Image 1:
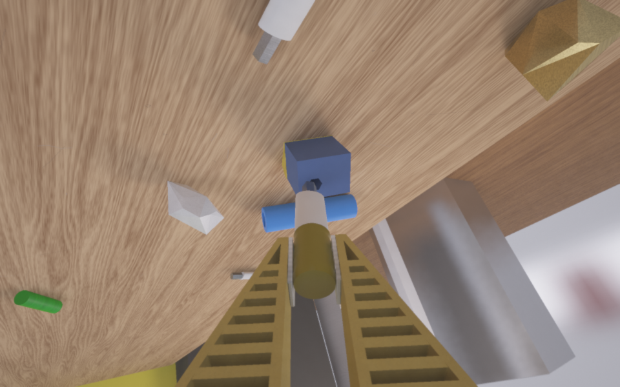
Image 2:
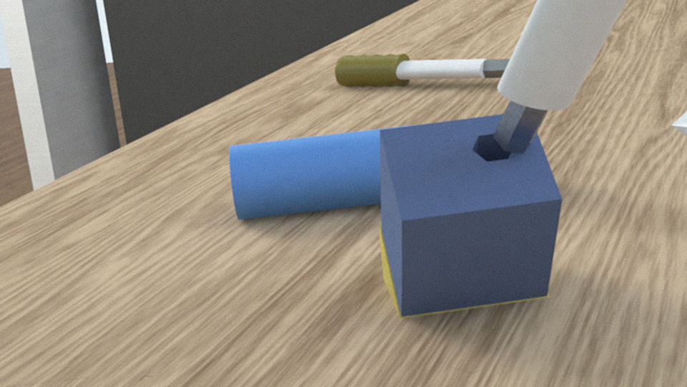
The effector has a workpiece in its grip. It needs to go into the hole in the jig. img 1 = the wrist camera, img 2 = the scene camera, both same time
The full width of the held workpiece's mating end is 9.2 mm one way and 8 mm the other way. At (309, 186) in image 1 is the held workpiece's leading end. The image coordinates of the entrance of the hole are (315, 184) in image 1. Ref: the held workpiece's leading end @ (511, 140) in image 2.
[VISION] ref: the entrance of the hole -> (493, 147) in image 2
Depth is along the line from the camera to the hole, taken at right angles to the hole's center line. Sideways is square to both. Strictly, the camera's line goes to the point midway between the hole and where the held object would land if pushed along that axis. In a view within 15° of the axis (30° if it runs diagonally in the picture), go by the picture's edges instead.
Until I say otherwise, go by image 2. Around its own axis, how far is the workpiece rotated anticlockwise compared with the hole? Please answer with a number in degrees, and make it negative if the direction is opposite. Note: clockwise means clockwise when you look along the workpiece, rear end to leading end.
-9

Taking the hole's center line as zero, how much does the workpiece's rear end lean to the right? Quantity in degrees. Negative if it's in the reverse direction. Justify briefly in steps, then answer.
Leading end at (511, 140)
30 mm back along its center line: (560, 42)
If it were straight, that would be at (522, 37)
The difference has a component of 38.9 px to the right
At about 4.84 px/mm, that's 38.9 / 4.84 = 8.0 mm
Its rear end leans asin(8.0 / 30) = 15° that way, so its leading end points to the left
=> 15

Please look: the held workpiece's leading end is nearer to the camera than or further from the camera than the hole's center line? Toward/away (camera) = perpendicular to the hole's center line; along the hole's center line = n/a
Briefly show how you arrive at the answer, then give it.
Image 2: leading end at (511, 140), hole at (493, 147)
Image 1: leading end at (309, 186), hole at (315, 184)
Let g be the gap along the axis, d the offset away from image 2's camera, and s the offset to the right in image 2
s ≈ 4.0 mm
In image 2 it looks 1.9 mm out along the axis: 0.71 g + 0.7 d - 0.01 s = 1.9
In image 1 it looks -3.8 mm across the axis (right is positive): -0.71 d - 0.7 s = -3.8
Solving: g = 1.3 mm, d = 1.4 mm
=> Further

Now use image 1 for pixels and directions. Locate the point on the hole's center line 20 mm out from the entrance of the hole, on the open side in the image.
(325, 199)

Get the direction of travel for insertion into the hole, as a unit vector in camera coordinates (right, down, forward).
[-0.28, -0.45, 0.85]

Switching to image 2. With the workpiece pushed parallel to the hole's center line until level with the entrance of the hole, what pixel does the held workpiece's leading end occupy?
(511, 144)

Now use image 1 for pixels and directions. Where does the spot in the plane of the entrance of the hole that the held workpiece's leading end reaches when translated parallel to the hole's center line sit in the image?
(308, 186)

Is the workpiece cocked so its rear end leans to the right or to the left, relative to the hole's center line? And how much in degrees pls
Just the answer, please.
Left, 12°

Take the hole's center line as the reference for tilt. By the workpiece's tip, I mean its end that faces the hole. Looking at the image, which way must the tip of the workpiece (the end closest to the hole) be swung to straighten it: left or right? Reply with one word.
left
